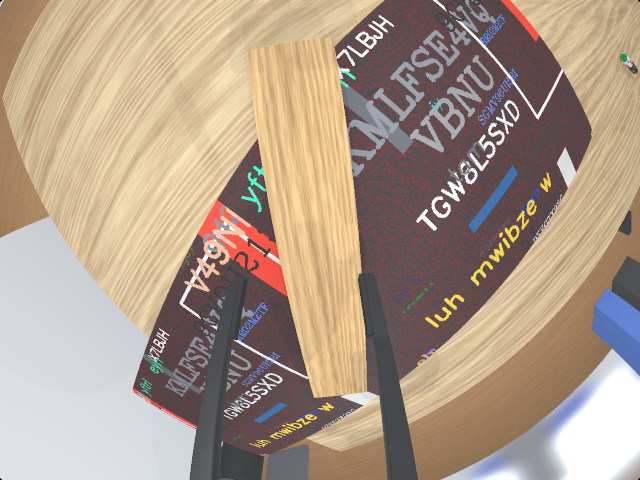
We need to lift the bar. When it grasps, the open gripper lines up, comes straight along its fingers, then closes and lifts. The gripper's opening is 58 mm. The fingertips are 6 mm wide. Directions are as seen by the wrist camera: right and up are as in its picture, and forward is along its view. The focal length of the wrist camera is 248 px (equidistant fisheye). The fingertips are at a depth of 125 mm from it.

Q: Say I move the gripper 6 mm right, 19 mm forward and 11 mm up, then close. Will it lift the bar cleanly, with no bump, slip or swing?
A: Yes.
